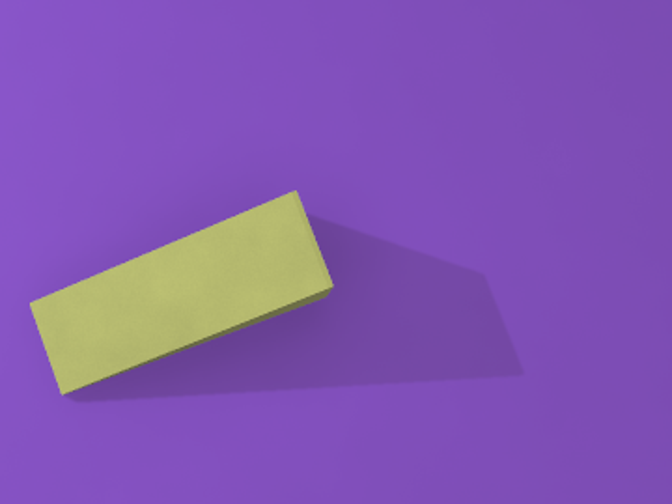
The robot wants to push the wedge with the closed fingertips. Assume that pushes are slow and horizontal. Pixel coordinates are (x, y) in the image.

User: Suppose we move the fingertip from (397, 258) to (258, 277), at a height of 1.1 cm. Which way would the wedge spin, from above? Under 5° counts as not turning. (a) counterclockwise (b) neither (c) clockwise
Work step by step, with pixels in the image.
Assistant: In the image, it goes mostly left.
The center of mass is at (214, 283).
The push's line passes through the center of mass.
Pushing left, through the center of mass, slides it with almost no turn.
Answer: b
